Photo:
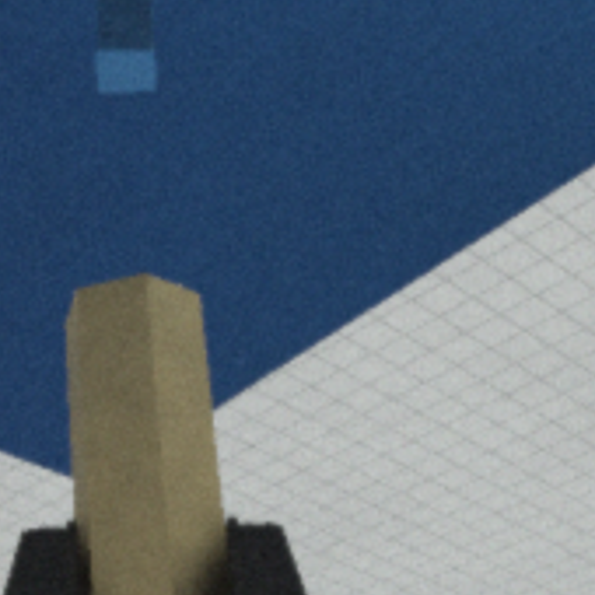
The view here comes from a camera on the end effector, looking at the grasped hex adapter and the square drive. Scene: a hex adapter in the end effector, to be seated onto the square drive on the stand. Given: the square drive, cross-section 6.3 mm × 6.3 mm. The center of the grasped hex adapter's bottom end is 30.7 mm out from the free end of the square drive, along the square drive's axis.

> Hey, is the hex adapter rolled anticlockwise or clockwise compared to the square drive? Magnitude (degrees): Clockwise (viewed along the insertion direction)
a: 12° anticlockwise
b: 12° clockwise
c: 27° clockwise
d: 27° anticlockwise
b
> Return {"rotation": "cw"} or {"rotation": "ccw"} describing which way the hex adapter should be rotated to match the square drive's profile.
{"rotation": "ccw"}
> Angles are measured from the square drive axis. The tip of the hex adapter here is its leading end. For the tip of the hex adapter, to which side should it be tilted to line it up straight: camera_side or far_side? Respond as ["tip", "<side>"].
["tip", "far_side"]
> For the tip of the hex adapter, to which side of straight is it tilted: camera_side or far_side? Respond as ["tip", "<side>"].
["tip", "camera_side"]
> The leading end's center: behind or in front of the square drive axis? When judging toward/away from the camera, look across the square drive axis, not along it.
behind
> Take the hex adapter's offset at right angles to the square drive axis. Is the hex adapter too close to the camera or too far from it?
Too far
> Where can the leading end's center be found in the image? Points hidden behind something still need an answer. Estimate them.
[131, 307]
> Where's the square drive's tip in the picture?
[125, 71]
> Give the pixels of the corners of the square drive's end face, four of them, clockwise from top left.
[95, 51], [154, 50], [155, 91], [98, 92]
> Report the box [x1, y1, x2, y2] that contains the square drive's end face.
[95, 50, 155, 92]
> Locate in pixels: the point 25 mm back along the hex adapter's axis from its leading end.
[151, 564]
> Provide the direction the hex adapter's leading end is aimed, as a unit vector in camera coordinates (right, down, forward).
[-0.07, -0.82, 0.57]
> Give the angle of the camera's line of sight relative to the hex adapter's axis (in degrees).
61°
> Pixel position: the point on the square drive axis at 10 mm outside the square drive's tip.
[127, 138]
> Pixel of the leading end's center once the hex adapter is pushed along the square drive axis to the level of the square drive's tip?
[127, 79]
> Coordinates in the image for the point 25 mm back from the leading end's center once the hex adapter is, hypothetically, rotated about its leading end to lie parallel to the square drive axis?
[135, 551]
